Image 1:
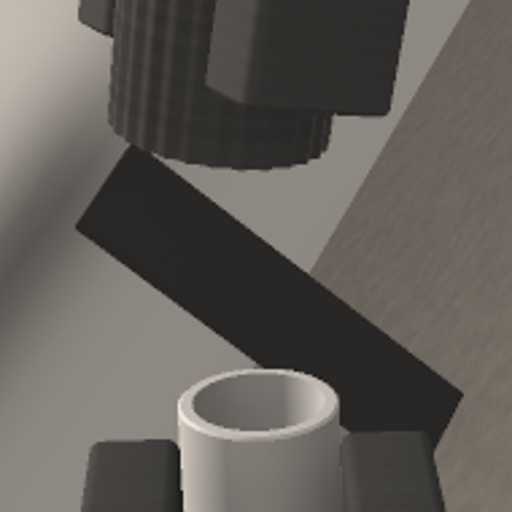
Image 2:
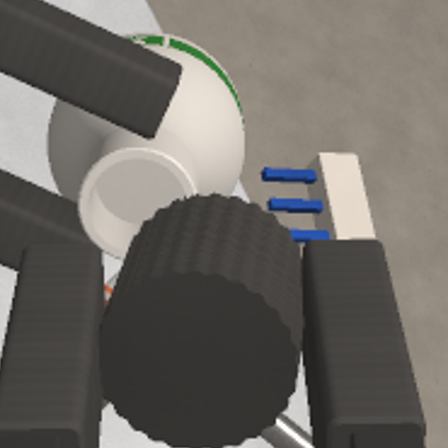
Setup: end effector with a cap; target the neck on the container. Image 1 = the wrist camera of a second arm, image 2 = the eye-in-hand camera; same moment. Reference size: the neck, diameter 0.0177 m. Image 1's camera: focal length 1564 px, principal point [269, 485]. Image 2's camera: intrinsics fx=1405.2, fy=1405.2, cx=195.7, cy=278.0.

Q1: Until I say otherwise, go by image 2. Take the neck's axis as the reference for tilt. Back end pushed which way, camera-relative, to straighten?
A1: Toward the camera.
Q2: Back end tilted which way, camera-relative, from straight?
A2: Away from the camera.
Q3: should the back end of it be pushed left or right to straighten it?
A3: right
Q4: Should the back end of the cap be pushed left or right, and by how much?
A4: Right, 6°
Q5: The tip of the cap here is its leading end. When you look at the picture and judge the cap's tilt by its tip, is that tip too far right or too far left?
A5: The tip is too far right.
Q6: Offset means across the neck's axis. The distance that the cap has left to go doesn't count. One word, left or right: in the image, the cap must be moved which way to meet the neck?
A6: left
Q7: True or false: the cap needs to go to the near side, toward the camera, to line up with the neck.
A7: True
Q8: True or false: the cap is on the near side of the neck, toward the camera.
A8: False
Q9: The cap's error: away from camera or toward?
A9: Away from the camera.
